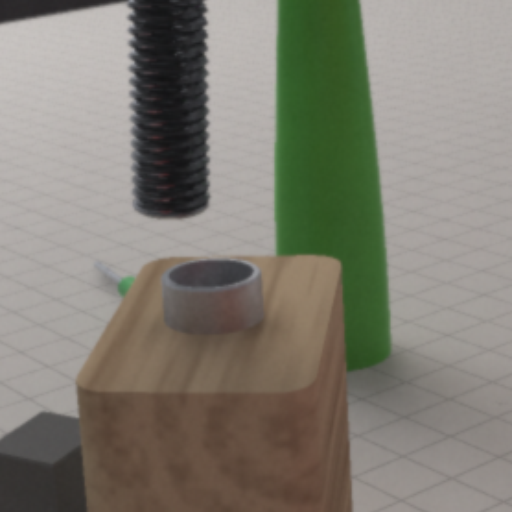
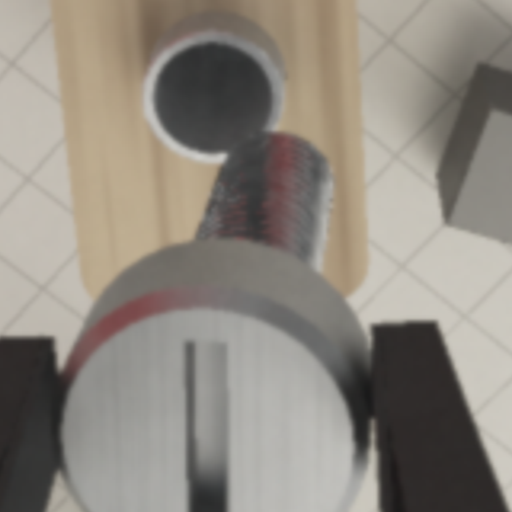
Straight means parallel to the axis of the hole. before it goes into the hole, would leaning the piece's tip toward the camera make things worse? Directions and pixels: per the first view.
no

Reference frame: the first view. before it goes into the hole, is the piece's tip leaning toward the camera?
no

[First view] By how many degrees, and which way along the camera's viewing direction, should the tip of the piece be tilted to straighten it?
4° toward the camera

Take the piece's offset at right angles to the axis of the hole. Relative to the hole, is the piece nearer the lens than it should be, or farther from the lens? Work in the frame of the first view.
Farther

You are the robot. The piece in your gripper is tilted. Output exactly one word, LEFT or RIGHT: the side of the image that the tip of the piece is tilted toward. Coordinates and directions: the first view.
LEFT

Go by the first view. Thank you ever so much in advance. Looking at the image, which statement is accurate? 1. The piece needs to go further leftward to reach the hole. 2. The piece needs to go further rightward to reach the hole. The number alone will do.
2

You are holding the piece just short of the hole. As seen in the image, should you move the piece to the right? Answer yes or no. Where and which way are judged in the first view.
Yes

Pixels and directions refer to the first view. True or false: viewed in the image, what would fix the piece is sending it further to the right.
True
